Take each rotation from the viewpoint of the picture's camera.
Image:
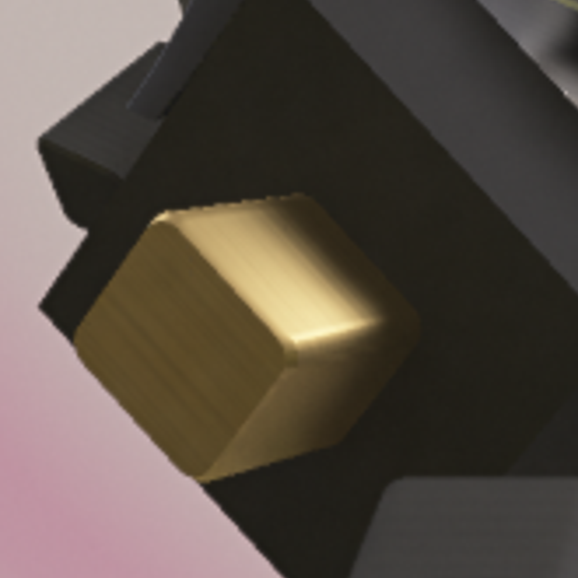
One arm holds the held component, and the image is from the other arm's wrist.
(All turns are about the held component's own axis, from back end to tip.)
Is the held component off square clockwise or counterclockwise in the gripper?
clockwise
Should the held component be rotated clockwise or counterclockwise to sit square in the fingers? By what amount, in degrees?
counterclockwise, 23.8°
